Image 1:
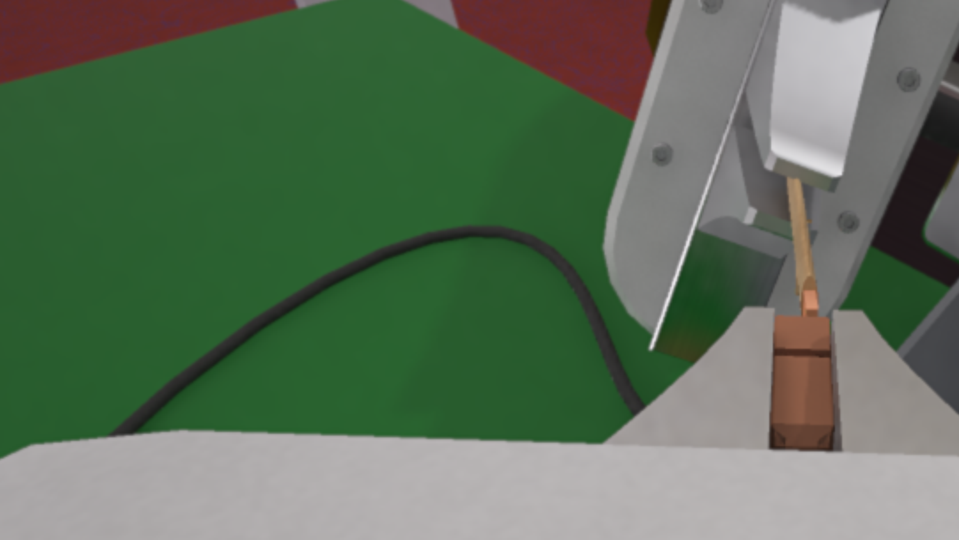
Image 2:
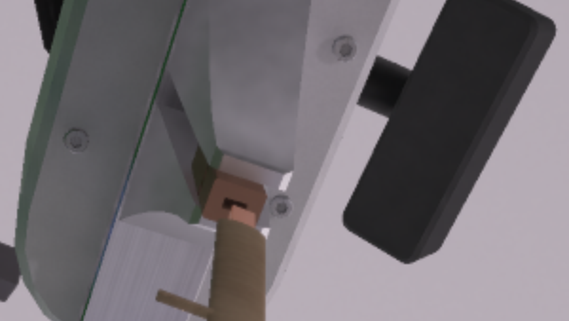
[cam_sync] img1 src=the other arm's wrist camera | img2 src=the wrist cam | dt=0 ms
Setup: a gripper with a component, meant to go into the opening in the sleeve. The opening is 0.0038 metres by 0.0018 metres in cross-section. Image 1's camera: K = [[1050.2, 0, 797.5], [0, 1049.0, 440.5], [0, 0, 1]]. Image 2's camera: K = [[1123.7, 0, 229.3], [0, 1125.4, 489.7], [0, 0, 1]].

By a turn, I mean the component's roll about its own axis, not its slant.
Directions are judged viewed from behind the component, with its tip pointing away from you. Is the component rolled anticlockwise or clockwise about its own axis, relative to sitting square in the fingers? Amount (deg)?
Clockwise, 20°

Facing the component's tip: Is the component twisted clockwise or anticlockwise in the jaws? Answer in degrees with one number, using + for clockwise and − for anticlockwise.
-20

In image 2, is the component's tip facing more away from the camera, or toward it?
Away

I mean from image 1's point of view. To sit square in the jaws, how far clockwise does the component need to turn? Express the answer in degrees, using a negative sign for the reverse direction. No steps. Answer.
20

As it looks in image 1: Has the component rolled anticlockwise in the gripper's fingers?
Yes
